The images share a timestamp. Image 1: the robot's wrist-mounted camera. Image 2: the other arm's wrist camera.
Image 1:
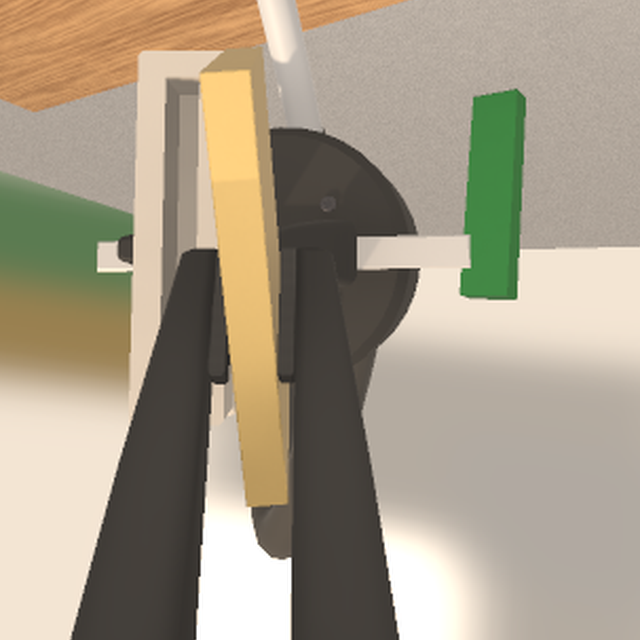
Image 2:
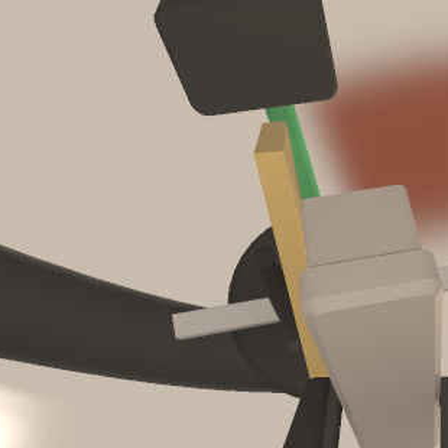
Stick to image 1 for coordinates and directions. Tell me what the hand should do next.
Tilt the grasped panel's back end 2° left and 23° toward the top of the picture, pivoting on its leading end. Turn it 3° clockwise, as seen from its back end. Shift the grasped panel 17.2 mm left and 0.9 mm toward the bottom of the picture. Then guide it straight in.
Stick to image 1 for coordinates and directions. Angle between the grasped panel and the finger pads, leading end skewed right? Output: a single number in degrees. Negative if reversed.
-2
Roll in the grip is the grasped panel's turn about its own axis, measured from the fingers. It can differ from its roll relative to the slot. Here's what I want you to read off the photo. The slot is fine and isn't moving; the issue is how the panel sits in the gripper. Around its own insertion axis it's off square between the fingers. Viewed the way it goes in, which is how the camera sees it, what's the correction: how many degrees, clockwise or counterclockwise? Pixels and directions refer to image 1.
3 degrees clockwise
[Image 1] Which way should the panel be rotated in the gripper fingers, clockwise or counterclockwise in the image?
Clockwise
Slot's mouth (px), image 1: (179, 231)
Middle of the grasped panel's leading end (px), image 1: (260, 222)
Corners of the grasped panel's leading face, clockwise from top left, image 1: (226, 48), (262, 46), (289, 373), (258, 375)
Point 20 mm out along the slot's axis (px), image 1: (155, 224)
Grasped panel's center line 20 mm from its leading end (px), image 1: (254, 265)
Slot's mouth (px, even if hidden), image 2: (376, 315)
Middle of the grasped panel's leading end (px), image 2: (299, 285)
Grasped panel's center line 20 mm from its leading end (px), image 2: (298, 252)
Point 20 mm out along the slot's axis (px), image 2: (364, 253)
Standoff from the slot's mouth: 12.5 mm
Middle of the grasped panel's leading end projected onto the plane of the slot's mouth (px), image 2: (303, 326)
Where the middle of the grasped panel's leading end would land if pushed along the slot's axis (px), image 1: (265, 227)
